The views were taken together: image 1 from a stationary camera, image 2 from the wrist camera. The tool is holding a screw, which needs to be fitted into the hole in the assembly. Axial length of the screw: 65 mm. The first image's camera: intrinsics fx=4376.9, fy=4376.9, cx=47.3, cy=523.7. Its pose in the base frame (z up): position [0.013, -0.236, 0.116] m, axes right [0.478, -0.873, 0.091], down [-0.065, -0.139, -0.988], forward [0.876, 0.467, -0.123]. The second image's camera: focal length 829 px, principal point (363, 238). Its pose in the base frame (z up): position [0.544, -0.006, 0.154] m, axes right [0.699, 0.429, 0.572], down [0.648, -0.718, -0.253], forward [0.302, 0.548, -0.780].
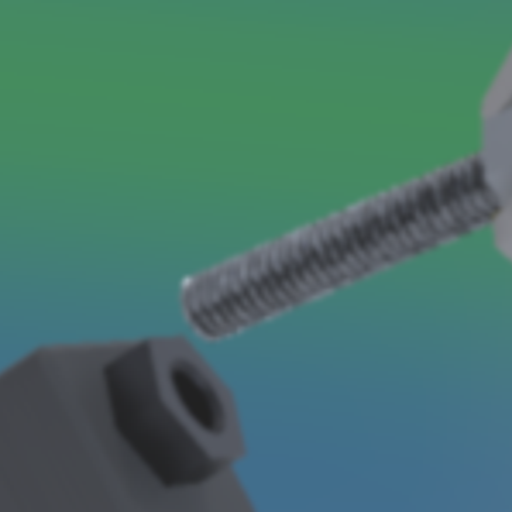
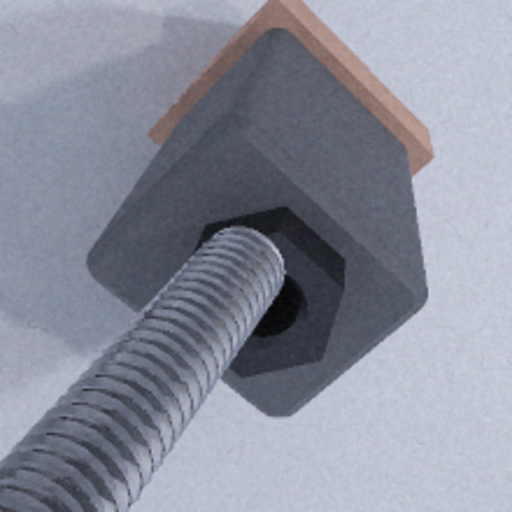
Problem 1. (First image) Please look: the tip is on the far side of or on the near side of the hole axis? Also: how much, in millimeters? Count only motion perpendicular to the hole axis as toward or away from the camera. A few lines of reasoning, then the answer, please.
The first image: tip at (201, 309), hole at (197, 396)
The second image: tip at (245, 264), hole at (260, 308)
Let g be the gap along the axis, d the offset away from the first image's camera, and s the offset downward in the first image
s ≈ -10.0 mm
In the first image it looks 7.0 mm out along the axis: 0.91 g + 0.41 d = 7.0
In the second image it looks -2.7 mm across the axis (right is positive): 0.95 d - 0.33 s = -2.7
Solving: g = 10.5 mm, d = -6.3 mm
Final answer: 6.3 mm to the near side
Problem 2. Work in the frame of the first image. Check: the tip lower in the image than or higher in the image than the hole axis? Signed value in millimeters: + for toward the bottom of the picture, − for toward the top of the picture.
-10.0
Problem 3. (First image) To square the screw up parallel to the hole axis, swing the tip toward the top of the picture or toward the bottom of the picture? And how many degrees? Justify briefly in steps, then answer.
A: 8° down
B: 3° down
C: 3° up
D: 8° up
Tip at (201, 309)
50 mm back along its center line: (485, 187)
If it were straight, that would be at (485, 124)
The difference has a component of 53.7 px toward the bottom of the picture
At about 7.42 px/mm, that's 53.7 / 7.42 = 7.2 mm
Its back end leans asin(7.2 / 50) = 8° that way, so its tip points toward the top of the picture
Final answer: A
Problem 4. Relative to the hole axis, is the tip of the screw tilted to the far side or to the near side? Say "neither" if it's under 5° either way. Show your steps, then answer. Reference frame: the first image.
If it were straight, the screw would be seen about 67° from end-on
It's seen about 56° from end-on
Its back end leans 67 - 56 = 11° to the near side, so its tip points to the far side
Final answer: Far side
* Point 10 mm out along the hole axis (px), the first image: (251, 361)
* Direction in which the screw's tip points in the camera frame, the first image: [-0.74, 0.30, 0.60]
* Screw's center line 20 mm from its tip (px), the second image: (167, 361)
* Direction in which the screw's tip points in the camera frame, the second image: [0.24, -0.43, 0.87]
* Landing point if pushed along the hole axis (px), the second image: (256, 226)
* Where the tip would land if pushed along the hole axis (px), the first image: (144, 347)
